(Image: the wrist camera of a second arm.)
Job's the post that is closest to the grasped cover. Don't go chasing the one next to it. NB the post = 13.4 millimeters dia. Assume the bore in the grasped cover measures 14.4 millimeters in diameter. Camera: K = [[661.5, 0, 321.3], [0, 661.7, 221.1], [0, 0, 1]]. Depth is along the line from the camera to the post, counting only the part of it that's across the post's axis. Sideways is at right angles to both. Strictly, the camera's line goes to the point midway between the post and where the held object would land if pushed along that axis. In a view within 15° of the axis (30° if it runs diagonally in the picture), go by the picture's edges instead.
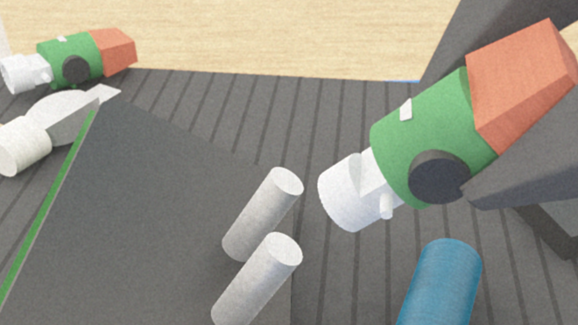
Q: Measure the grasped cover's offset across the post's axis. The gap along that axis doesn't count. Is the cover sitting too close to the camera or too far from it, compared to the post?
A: Too far
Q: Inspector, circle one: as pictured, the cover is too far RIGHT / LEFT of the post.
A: Right
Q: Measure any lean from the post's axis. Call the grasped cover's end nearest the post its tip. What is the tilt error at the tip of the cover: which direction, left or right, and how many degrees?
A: Left, 17.1°
